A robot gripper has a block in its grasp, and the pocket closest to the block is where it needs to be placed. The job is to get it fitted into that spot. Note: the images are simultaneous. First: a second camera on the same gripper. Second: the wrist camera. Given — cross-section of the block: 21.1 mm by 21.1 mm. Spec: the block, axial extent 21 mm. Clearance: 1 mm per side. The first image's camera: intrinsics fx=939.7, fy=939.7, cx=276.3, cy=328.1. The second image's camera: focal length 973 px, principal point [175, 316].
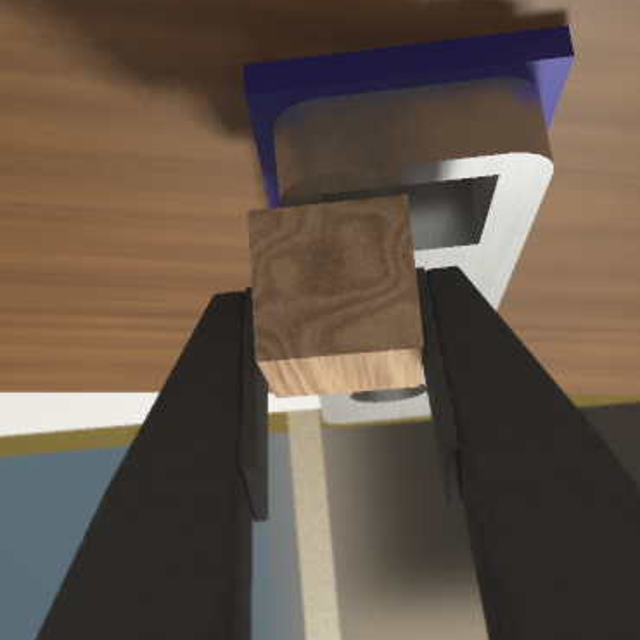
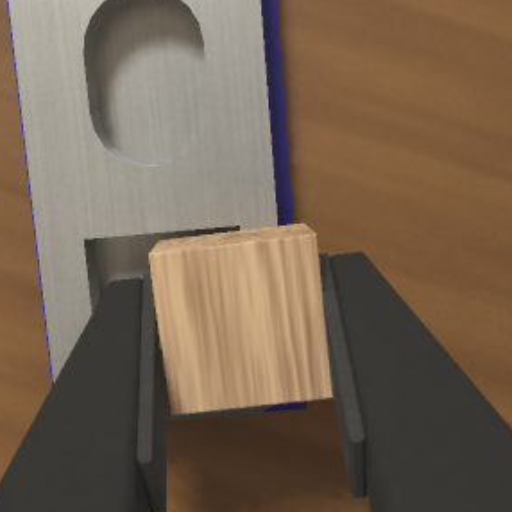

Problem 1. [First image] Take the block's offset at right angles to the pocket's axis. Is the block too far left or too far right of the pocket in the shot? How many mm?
Left, 10.6 mm
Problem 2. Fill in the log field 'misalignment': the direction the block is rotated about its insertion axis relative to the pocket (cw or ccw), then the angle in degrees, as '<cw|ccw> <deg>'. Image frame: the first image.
ccw 2
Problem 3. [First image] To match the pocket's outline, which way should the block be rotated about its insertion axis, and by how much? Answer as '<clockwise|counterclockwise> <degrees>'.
clockwise 2
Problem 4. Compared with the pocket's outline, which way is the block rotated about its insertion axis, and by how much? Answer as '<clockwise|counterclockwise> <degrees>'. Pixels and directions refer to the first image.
counterclockwise 2
